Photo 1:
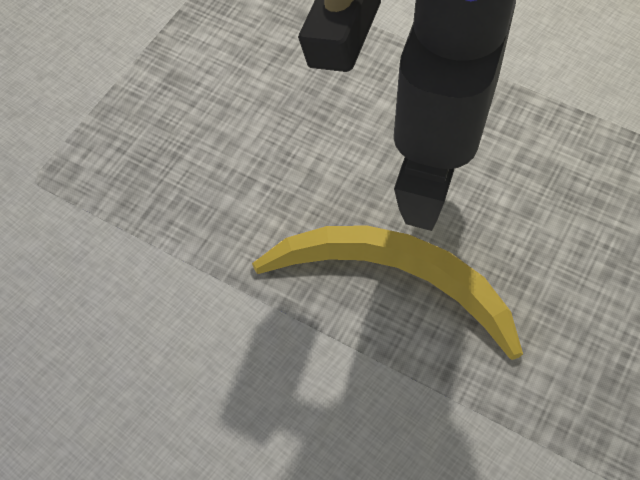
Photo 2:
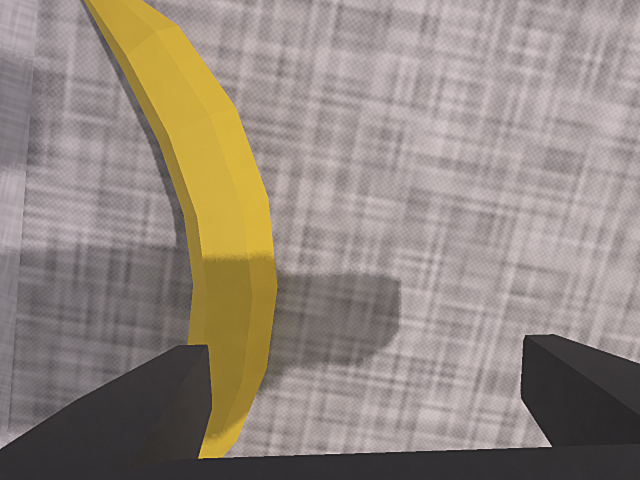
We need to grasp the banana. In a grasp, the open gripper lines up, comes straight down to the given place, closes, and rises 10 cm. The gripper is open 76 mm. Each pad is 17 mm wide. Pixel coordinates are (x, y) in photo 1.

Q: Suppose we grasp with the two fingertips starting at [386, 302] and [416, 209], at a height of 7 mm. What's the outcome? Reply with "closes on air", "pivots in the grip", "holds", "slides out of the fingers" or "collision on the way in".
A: holds
